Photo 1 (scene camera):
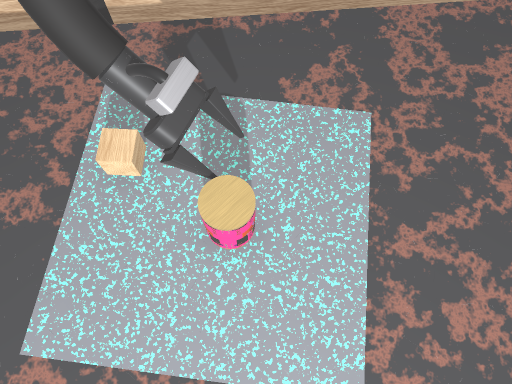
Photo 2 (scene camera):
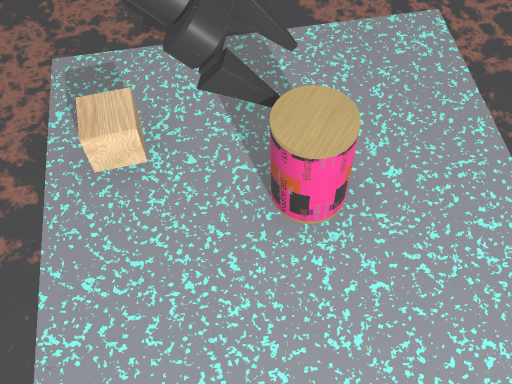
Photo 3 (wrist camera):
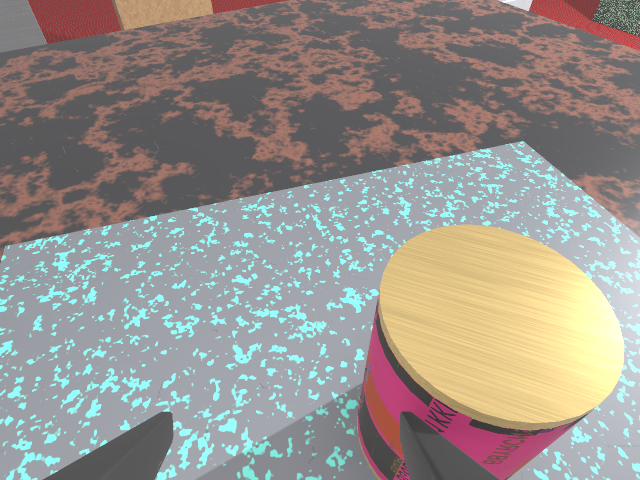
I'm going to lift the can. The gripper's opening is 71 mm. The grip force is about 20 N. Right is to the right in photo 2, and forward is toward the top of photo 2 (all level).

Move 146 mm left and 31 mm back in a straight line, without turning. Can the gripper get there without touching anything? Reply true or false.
true
